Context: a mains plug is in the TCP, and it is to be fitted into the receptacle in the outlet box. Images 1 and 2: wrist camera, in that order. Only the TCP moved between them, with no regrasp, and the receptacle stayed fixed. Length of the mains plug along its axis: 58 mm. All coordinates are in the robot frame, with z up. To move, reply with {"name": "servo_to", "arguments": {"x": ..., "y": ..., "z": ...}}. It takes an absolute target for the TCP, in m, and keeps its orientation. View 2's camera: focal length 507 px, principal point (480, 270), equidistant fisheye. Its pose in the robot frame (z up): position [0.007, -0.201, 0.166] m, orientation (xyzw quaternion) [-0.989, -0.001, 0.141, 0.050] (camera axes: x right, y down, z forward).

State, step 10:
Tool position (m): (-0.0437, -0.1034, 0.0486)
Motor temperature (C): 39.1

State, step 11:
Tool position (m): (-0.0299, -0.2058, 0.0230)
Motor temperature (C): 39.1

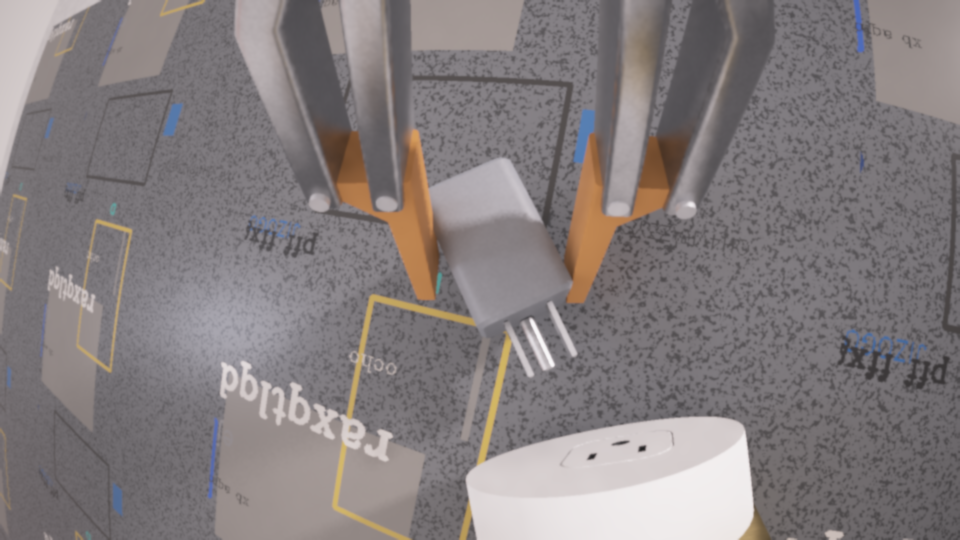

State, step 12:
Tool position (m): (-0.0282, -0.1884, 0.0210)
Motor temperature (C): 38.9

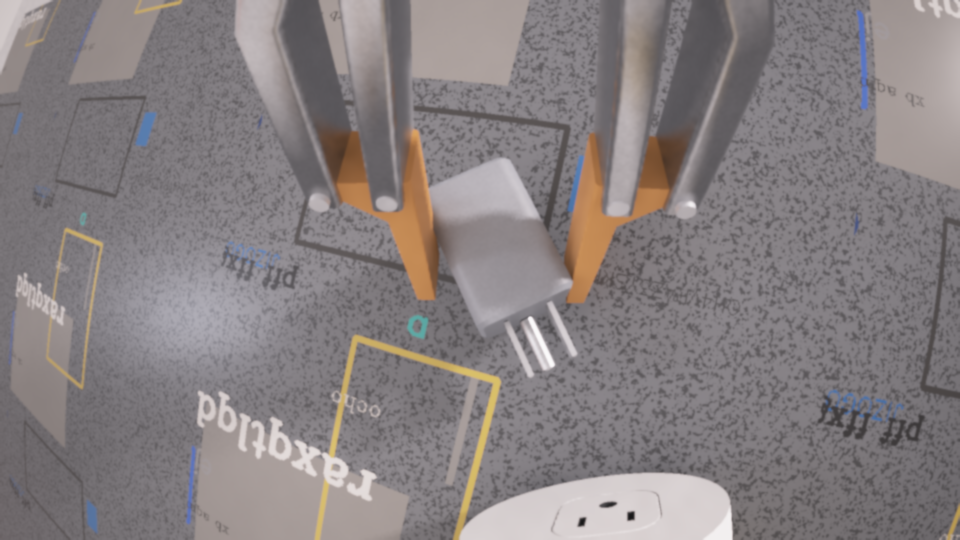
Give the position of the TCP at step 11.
(-0.0299, -0.2058, 0.0230)
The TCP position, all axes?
(-0.0282, -0.1884, 0.0210)
